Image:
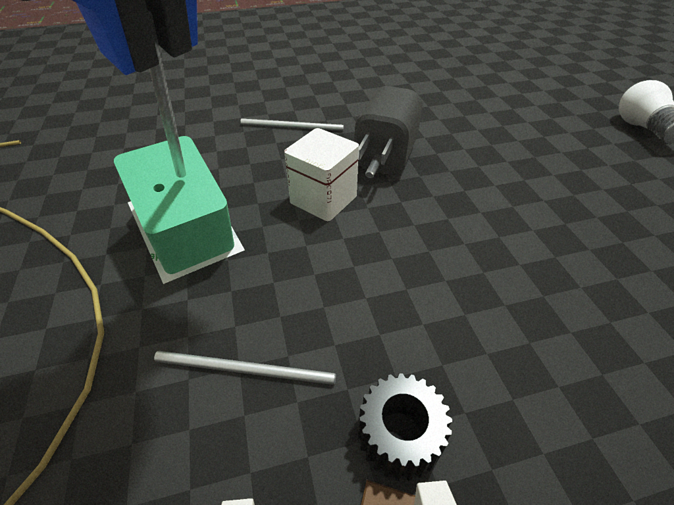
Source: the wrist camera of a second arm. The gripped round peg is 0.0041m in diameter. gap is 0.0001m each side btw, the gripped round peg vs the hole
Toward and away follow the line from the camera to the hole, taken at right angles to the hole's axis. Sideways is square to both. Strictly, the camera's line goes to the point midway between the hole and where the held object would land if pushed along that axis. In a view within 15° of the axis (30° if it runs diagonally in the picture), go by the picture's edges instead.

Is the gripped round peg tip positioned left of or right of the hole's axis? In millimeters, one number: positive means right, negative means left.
9.9
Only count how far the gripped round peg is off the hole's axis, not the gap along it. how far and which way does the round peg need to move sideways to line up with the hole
9.9 mm left
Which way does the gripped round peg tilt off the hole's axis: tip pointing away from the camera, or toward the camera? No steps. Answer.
Away
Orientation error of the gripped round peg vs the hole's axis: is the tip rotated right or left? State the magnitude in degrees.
Left, 2.2 degrees
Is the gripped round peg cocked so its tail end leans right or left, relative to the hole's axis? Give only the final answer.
Right
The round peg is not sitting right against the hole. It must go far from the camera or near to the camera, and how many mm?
Near to the camera, by 0.9 mm.
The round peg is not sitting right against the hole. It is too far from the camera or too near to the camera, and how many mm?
Too far from the camera, by 0.9 mm.
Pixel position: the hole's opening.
[158, 187]
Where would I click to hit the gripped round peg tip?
[181, 174]
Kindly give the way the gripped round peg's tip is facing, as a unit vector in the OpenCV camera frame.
[-0.19, 0.45, 0.87]
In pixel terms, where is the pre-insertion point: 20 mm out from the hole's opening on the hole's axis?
[144, 152]
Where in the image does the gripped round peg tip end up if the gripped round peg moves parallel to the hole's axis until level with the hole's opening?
[182, 179]
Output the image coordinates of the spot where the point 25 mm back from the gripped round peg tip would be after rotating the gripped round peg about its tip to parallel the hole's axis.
[166, 126]
